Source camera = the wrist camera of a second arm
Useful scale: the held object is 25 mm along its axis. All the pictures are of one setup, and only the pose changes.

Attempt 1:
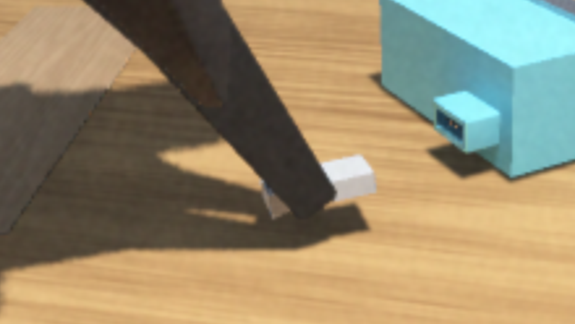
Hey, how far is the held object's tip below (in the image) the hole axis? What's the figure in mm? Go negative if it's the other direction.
6.3
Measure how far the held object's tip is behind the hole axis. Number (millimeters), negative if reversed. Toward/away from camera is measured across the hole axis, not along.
-12.8
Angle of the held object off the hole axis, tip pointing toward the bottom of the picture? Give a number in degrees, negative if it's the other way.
2
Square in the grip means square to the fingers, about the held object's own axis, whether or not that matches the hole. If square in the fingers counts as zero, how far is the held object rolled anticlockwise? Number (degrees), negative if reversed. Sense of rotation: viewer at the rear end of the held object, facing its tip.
0
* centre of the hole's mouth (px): x=449, y=125
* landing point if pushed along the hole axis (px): x=478, y=144

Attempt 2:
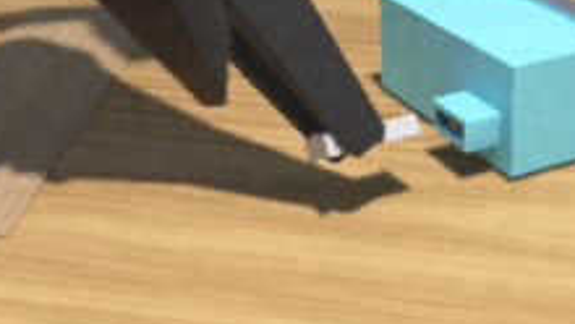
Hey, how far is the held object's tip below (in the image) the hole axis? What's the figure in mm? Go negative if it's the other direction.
-2.4
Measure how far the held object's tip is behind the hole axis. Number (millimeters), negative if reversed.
-5.0
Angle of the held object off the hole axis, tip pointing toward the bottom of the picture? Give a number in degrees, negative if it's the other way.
0
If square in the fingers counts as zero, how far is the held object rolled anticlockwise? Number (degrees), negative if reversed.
0
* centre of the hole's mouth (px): x=449, y=125
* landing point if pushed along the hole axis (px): x=455, y=114

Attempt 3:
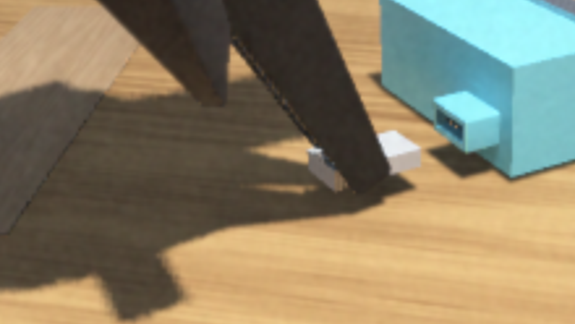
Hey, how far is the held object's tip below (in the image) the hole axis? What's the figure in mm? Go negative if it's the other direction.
2.9
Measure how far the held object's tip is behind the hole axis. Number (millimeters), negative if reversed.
1.6
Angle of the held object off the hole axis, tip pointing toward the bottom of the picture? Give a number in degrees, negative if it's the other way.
0
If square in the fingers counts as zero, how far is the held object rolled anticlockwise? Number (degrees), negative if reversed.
0
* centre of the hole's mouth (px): x=449, y=125
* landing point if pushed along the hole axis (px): x=449, y=137

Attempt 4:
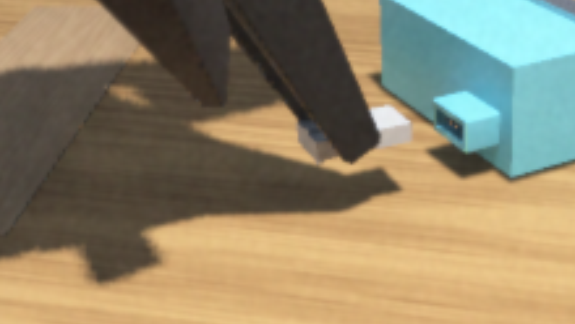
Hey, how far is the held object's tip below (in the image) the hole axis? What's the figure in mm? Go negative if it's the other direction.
-3.7
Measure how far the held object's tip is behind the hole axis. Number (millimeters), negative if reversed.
-4.3
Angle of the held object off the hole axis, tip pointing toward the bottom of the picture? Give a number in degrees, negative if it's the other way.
2
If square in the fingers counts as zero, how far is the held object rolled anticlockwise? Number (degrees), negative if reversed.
-5
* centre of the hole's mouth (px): x=449, y=125
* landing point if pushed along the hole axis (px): x=453, y=110

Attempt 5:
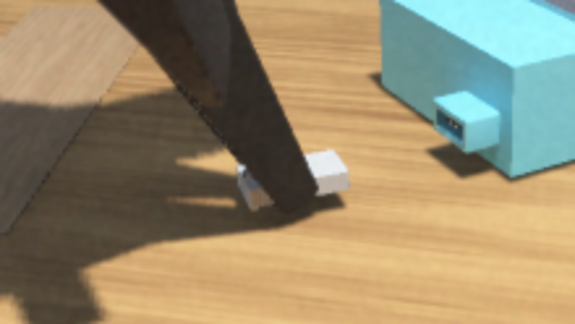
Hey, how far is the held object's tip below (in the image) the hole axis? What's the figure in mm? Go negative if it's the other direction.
3.9
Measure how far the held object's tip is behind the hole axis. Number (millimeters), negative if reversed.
3.0
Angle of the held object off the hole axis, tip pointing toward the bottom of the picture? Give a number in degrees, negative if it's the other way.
4
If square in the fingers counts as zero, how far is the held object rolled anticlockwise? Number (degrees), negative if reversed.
0
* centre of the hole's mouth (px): x=449, y=125
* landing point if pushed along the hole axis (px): x=447, y=141

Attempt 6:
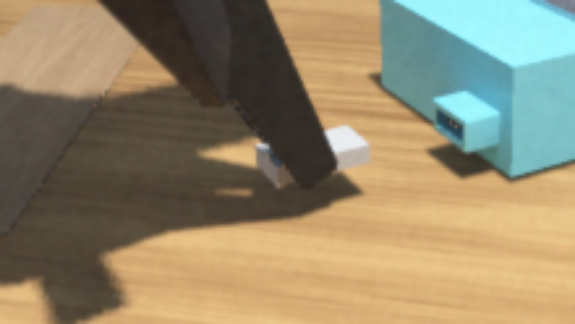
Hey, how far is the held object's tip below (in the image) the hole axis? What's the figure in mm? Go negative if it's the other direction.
-1.3
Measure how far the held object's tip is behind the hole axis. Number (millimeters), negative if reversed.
2.7
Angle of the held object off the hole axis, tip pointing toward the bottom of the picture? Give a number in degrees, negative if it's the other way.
0
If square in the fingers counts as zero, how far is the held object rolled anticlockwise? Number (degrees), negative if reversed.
0
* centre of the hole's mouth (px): x=449, y=125
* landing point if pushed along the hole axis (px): x=443, y=122

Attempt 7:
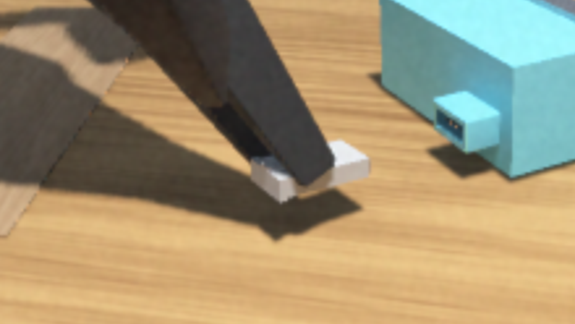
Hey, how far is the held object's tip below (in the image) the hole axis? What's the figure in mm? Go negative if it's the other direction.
2.0
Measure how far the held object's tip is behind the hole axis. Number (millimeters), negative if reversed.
-3.6
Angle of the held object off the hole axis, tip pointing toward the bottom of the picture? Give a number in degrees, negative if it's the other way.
1
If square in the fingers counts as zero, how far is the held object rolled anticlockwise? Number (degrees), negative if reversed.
-32
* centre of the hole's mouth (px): x=449, y=125
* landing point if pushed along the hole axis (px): x=457, y=131

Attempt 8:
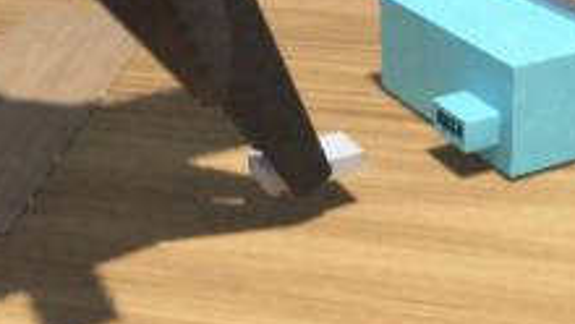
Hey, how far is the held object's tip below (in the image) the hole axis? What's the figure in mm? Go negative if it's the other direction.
0.0
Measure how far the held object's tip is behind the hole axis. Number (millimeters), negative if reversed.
0.0
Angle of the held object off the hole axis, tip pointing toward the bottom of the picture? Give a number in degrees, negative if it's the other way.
0
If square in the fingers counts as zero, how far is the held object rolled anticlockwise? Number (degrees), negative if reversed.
0
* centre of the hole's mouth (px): x=449, y=125
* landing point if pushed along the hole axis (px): x=449, y=125
